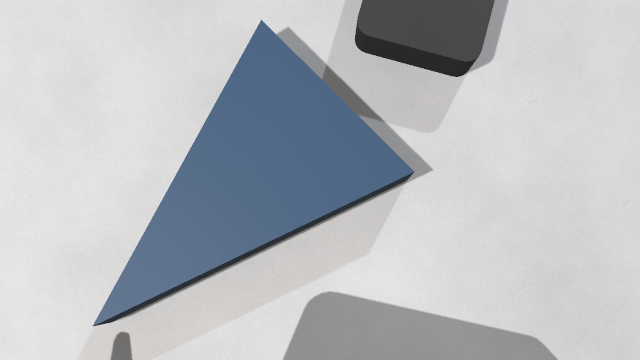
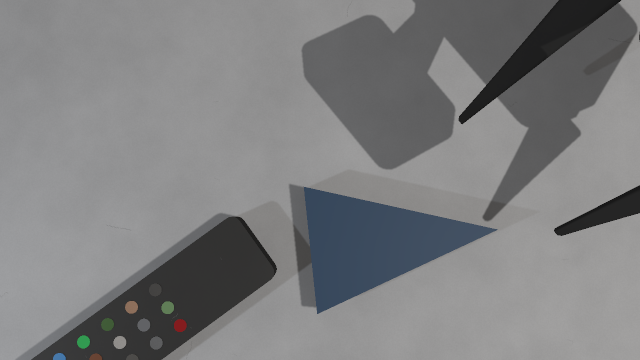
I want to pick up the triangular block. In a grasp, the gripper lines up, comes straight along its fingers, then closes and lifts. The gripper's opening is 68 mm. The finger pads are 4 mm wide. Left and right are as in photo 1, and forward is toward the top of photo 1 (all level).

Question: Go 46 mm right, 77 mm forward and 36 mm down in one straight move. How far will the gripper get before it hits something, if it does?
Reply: About 87 mm
